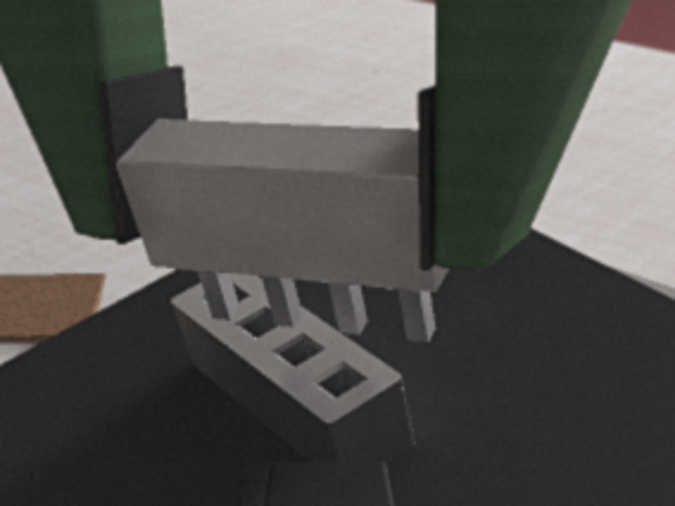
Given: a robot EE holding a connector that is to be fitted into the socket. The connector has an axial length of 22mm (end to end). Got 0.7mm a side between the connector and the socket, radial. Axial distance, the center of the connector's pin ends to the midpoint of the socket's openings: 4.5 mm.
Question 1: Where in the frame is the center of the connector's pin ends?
(320, 323)
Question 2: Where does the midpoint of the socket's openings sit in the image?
(278, 336)
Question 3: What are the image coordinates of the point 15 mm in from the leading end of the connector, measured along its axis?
(292, 208)
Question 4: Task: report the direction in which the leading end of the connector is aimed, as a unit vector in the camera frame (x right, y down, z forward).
[0.16, 0.74, 0.65]
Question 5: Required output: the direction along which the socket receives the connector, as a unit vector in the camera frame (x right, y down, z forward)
[0.16, 0.74, 0.65]
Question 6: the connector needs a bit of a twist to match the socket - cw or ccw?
cw
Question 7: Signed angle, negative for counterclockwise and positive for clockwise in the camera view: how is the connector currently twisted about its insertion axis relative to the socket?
-31.1°
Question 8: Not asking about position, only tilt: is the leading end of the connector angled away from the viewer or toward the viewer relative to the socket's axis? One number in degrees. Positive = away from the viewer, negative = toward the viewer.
-0.1
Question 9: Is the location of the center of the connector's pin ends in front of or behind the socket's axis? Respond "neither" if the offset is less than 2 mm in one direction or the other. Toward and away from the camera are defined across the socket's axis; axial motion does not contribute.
in front
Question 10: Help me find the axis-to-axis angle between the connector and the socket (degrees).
0.1
